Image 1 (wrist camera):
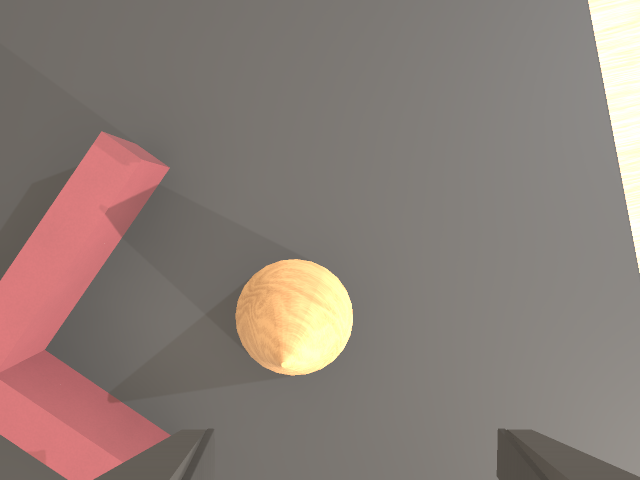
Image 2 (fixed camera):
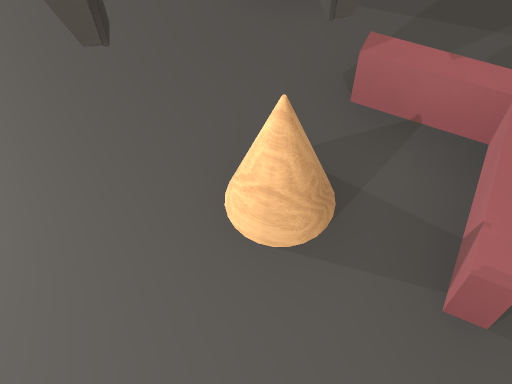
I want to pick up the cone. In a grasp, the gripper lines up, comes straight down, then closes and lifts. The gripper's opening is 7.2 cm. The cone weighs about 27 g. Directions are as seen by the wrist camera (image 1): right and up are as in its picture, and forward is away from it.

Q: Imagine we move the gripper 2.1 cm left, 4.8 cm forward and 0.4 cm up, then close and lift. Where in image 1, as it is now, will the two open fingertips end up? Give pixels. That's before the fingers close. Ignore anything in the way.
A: (186, 382) and (388, 382)

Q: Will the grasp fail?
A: Yes
